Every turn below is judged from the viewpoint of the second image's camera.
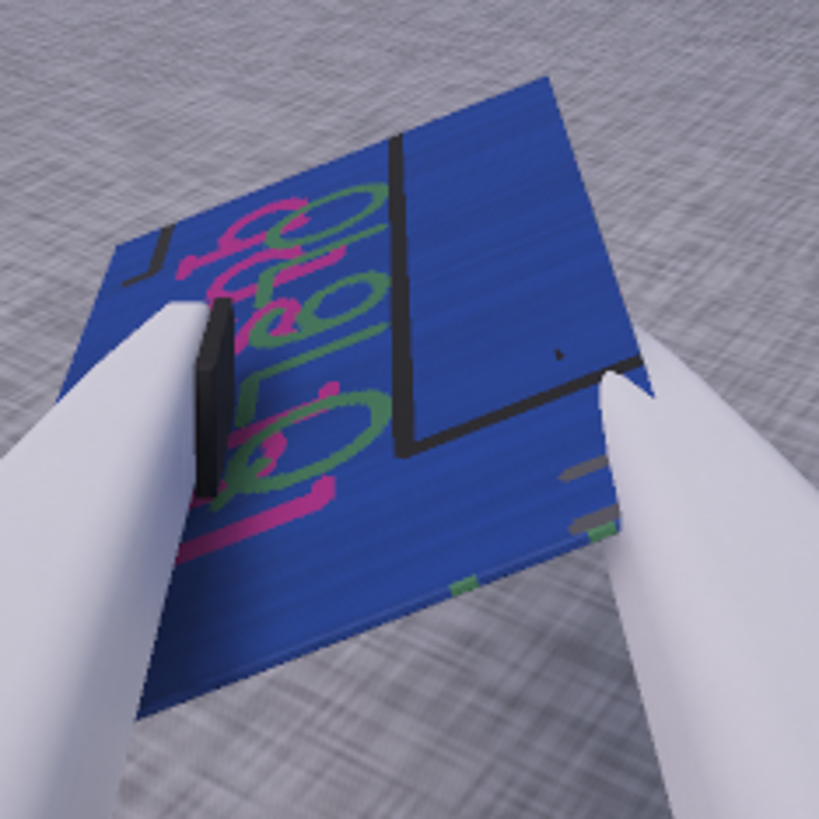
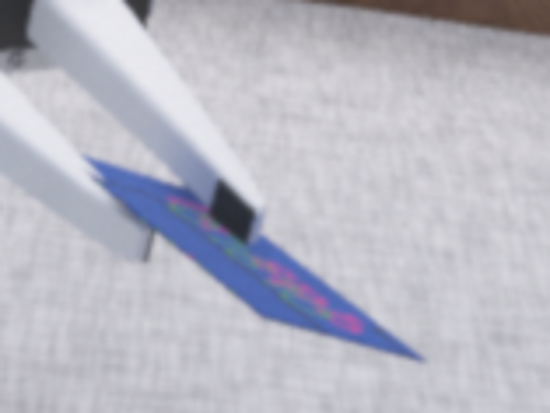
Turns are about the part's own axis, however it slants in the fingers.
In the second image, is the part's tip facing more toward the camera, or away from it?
Toward

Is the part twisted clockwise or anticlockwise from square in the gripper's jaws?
Clockwise
